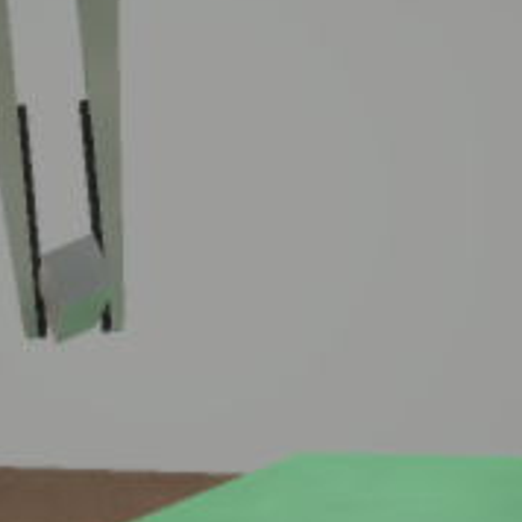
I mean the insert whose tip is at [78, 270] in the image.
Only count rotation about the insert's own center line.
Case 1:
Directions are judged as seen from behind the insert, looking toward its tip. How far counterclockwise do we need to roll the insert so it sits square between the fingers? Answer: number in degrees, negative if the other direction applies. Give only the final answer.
18

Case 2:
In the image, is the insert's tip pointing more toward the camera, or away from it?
toward

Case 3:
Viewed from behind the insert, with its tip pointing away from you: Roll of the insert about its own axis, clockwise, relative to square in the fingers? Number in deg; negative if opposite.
18
